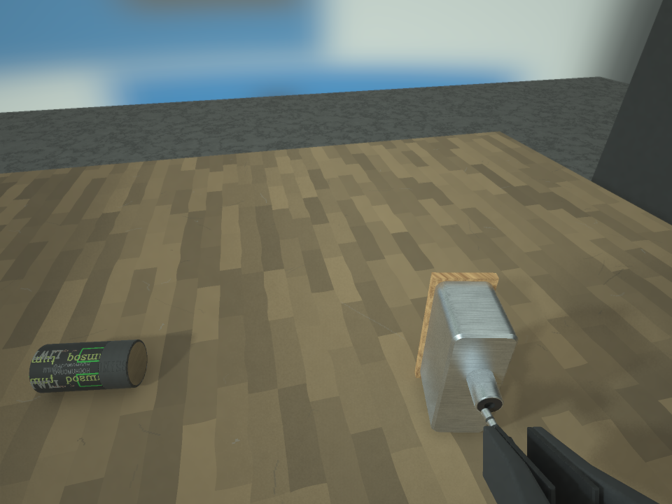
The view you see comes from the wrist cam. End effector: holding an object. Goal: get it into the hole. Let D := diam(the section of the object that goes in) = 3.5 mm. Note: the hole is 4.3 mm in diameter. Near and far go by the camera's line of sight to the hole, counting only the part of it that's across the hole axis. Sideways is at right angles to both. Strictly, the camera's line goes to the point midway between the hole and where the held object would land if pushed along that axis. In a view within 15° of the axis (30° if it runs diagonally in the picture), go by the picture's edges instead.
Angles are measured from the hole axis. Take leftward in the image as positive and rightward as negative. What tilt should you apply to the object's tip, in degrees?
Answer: -12°

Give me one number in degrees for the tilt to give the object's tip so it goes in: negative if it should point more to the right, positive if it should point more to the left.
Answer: -12°

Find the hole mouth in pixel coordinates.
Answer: (489, 405)

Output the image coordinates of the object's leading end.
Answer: (484, 409)

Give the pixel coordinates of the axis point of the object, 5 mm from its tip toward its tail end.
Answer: (490, 420)

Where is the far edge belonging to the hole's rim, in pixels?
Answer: (490, 408)

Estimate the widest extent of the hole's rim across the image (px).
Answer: 11 px

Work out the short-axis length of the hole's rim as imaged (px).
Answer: 6 px

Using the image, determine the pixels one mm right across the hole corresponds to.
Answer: 2.6

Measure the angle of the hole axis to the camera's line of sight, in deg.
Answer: 58°

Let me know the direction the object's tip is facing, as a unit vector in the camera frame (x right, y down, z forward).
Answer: [-0.19, -0.53, 0.83]

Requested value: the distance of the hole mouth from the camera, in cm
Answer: 18.2 cm

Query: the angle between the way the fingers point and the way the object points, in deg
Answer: 35°

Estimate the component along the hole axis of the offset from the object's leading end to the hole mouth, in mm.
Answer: 1.9 mm

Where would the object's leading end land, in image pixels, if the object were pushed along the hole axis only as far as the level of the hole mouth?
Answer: (482, 405)
